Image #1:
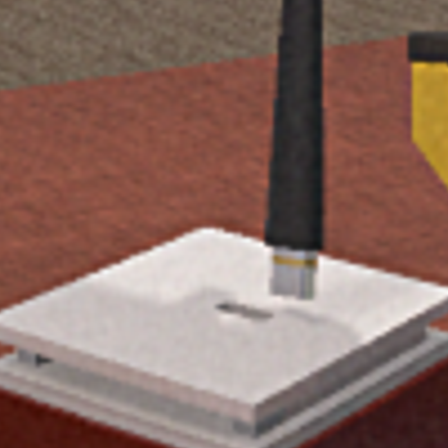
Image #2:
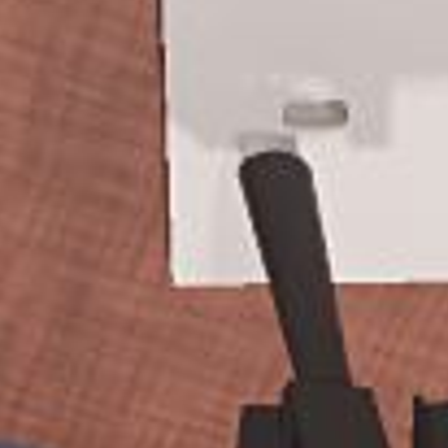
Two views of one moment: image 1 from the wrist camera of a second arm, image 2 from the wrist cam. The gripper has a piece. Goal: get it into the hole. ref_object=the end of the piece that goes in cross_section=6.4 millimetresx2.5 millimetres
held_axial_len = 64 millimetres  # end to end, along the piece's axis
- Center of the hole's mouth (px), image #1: x=244, y=311
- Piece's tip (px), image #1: x=292, y=296
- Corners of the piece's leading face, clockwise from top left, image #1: x=267, y=294, x=283, y=293, x=318, y=299, x=301, y=300
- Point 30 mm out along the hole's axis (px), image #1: x=250, y=67
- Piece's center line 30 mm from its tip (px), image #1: x=300, y=42
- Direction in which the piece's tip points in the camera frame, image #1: [-0.03, 1.00, -0.08]
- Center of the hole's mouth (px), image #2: x=315, y=114
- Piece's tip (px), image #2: x=267, y=141
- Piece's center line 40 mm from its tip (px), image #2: x=329, y=403
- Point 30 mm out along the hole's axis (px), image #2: x=325, y=246
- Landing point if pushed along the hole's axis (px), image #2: x=267, y=130
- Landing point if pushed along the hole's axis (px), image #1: x=291, y=317
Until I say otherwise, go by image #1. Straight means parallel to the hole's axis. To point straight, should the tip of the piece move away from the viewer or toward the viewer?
away
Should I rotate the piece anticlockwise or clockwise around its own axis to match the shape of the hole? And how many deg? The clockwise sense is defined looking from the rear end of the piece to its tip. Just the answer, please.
Anticlockwise, 17°
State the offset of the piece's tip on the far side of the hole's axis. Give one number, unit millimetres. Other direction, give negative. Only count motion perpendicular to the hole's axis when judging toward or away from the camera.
-1.5
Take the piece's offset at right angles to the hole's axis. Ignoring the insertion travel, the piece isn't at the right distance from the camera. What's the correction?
Move it farther from the camera.
